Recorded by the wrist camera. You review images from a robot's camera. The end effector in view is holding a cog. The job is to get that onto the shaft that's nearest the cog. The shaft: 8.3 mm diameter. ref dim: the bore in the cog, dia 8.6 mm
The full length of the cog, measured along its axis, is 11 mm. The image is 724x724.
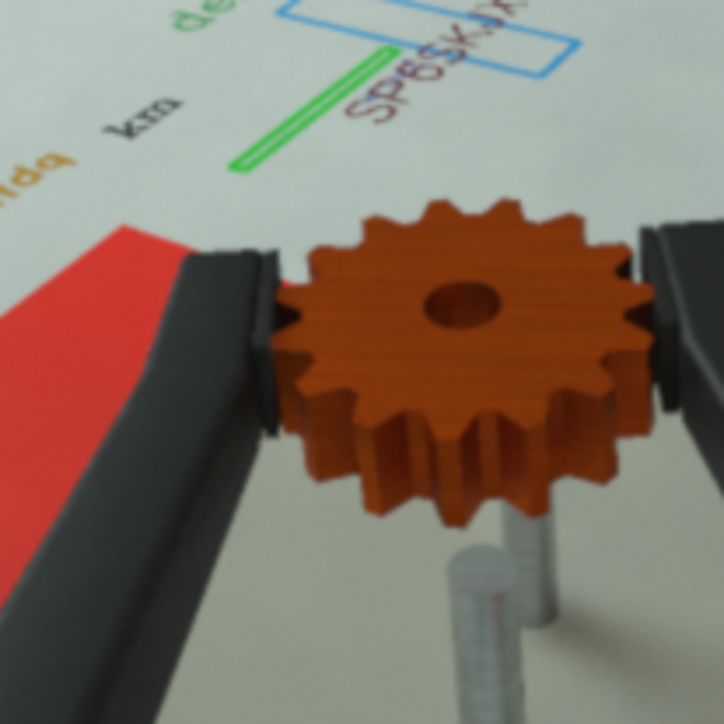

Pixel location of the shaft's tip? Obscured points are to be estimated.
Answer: [481, 569]
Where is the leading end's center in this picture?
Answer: [469, 389]
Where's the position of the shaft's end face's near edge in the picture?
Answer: [483, 597]
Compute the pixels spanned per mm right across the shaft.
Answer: 8.6
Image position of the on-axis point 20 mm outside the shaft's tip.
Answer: [472, 434]
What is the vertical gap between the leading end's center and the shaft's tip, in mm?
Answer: 26 mm
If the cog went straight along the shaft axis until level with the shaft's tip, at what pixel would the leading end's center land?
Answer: [481, 570]
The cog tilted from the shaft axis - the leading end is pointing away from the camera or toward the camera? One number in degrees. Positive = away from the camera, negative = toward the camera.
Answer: 0
